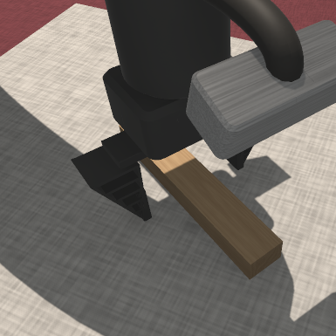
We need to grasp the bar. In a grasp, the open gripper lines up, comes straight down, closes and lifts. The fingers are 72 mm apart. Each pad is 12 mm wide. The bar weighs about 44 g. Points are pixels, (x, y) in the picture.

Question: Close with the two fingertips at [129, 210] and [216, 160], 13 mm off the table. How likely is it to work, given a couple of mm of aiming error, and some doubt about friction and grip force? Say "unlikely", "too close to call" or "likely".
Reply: likely
